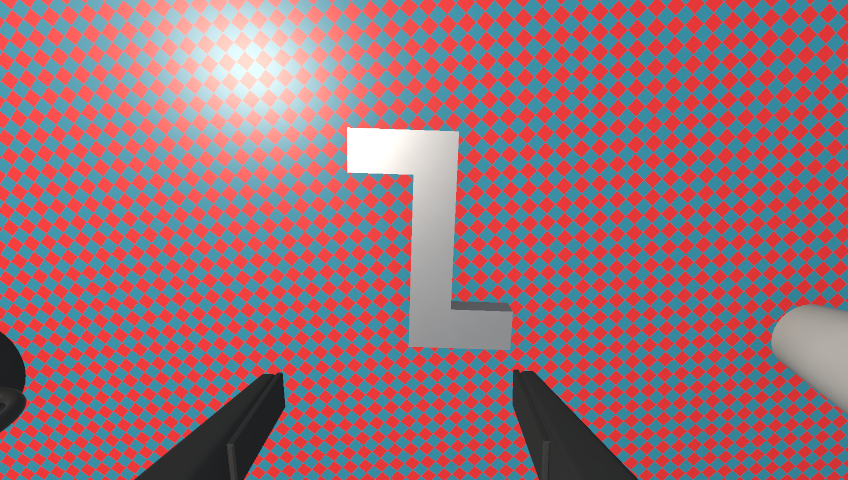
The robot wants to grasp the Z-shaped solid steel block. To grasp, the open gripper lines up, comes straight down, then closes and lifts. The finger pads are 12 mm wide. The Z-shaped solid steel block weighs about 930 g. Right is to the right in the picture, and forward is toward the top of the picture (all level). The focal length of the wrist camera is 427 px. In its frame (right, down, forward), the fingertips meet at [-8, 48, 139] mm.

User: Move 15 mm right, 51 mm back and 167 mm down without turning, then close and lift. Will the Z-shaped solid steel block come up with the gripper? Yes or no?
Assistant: No

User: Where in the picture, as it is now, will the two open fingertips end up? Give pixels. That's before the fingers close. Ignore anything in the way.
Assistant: [383, 333] and [485, 331]

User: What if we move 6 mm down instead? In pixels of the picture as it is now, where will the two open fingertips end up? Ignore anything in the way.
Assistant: [290, 379] and [508, 376]

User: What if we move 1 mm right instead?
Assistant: [288, 389] and [516, 386]
